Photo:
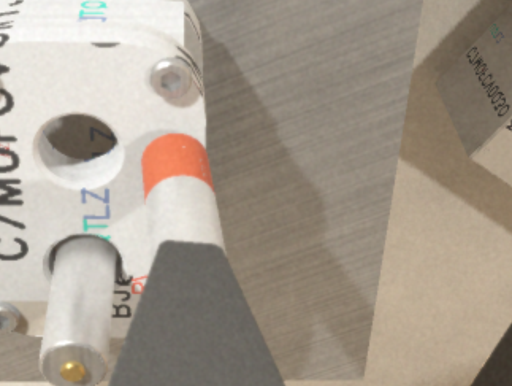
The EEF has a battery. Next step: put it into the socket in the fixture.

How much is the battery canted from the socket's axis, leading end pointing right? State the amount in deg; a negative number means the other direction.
-5
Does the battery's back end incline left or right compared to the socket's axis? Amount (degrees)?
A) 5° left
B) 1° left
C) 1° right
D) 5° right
D
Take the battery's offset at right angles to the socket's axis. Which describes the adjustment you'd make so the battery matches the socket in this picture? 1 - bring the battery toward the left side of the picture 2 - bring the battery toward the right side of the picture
1
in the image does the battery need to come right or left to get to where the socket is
left
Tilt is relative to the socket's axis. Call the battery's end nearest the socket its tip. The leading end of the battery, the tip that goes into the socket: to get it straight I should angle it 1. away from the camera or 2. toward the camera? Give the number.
1
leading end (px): (174, 159)
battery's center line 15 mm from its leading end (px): (182, 218)
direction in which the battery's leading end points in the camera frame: [-0.11, -0.59, 0.80]
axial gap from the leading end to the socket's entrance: 2.6 mm
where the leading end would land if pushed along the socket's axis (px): (174, 150)
